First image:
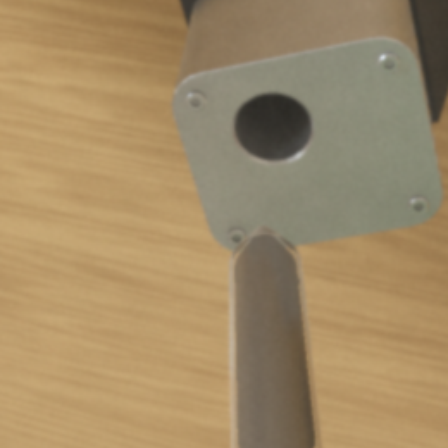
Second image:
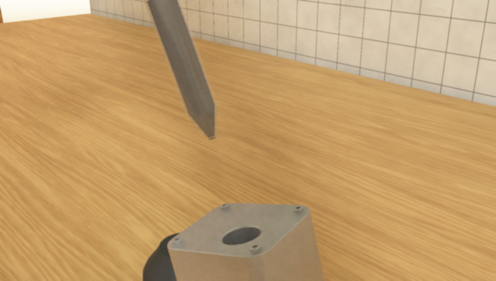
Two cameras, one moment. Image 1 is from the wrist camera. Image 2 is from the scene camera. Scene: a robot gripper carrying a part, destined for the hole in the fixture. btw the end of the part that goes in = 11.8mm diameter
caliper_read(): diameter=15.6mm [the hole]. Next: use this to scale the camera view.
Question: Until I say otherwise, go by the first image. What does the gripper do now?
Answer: Tilt the part's rear end 4° left and 5° farther from the camera, pivoting on its tip. Move the part 2 mm farther from the camera. Then slide it straight in.
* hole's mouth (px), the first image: (273, 129)
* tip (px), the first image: (263, 233)
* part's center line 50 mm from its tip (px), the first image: (275, 424)
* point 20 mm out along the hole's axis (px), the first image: (269, 181)
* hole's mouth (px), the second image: (241, 234)
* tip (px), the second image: (212, 138)
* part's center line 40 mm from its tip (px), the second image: (174, 33)
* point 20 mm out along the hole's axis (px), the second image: (229, 187)
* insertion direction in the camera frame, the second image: [0.22, 0.95, 0.23]
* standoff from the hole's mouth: 41 mm
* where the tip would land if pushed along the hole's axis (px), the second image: (236, 237)
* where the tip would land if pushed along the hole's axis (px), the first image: (271, 118)
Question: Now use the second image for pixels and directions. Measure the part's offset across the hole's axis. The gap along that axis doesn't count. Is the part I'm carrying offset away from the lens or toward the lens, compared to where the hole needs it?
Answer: It's offset toward the lens.
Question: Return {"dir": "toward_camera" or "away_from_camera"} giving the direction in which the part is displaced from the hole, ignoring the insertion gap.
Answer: {"dir": "toward_camera"}
